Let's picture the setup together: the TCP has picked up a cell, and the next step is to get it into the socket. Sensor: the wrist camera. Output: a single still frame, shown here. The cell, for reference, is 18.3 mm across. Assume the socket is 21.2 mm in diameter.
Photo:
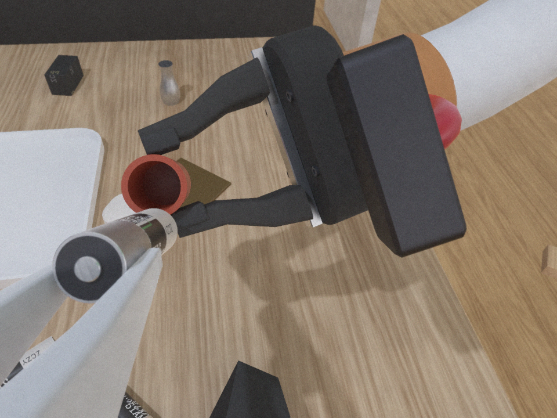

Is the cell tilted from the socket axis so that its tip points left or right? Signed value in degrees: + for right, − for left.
7
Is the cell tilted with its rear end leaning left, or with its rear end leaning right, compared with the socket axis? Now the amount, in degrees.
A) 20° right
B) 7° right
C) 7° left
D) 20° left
C
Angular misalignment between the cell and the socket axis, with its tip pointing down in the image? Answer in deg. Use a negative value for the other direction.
-1
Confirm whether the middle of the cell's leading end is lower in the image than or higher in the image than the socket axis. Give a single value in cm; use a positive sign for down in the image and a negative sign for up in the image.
1.7
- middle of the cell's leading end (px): (154, 231)
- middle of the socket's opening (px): (154, 186)
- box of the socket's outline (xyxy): [127, 160, 180, 212]
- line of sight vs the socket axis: 7°
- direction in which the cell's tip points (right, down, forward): [-0.03, -0.09, 1.00]
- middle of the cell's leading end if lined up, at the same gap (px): (152, 187)
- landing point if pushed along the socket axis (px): (156, 228)
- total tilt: 7°
